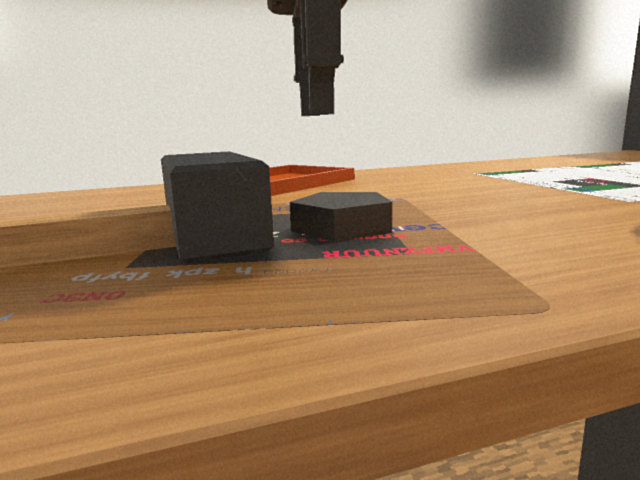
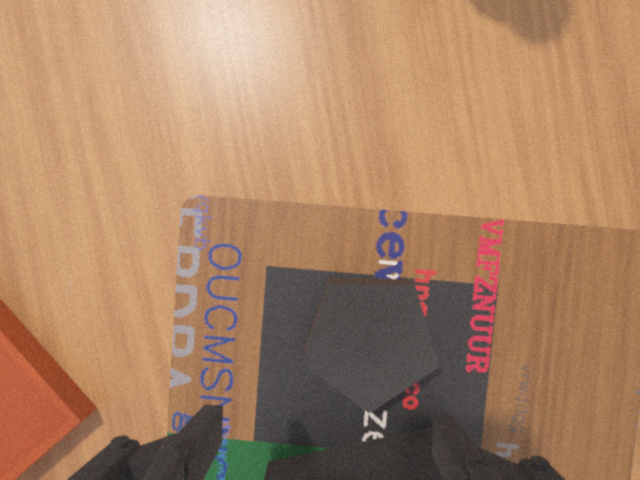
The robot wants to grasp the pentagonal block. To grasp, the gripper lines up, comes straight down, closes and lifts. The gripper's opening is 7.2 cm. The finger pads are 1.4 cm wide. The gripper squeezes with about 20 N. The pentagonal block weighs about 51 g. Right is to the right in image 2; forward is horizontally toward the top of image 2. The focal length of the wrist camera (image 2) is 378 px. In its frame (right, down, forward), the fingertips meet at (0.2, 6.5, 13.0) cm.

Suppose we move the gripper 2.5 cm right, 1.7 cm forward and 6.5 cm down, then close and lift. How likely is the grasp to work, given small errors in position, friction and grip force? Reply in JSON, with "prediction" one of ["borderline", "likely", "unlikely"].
{"prediction": "borderline"}
